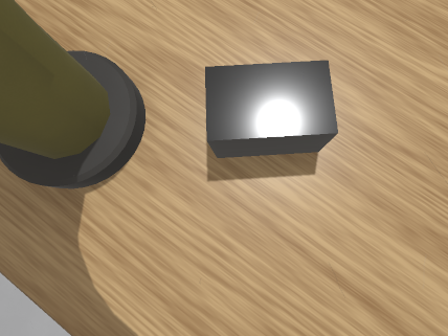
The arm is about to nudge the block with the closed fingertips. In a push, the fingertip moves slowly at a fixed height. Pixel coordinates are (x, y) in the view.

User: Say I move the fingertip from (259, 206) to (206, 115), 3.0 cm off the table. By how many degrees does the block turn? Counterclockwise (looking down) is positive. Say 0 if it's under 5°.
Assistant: -40
